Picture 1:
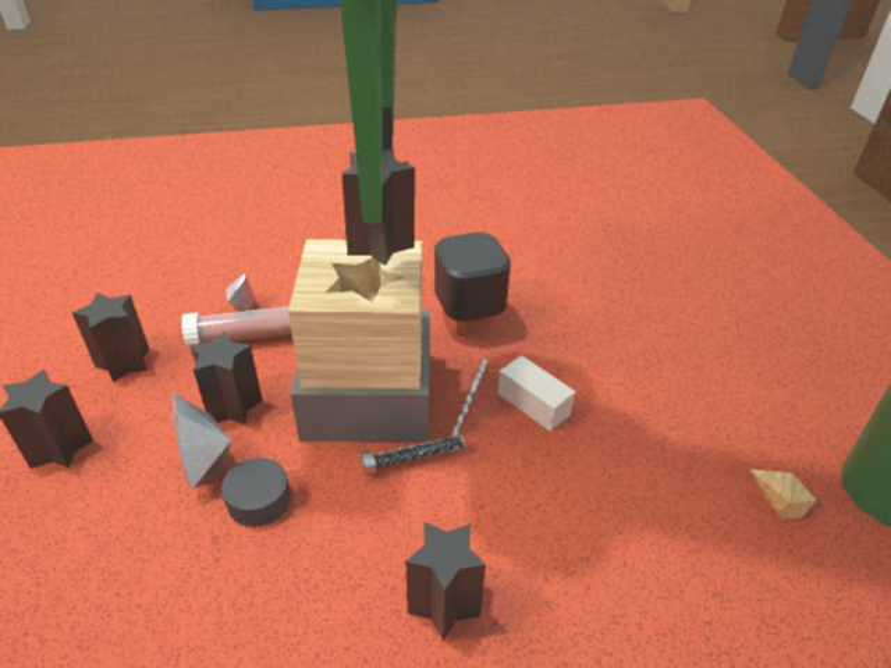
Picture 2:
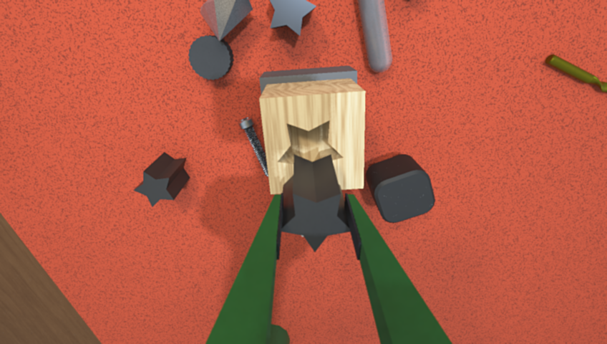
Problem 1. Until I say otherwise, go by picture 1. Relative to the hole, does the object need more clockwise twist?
No.
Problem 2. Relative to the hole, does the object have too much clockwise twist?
Yes.
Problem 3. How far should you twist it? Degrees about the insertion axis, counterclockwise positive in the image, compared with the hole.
+4
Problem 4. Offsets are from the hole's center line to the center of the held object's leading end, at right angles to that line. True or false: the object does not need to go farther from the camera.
False
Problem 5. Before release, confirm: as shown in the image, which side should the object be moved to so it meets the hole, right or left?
Left
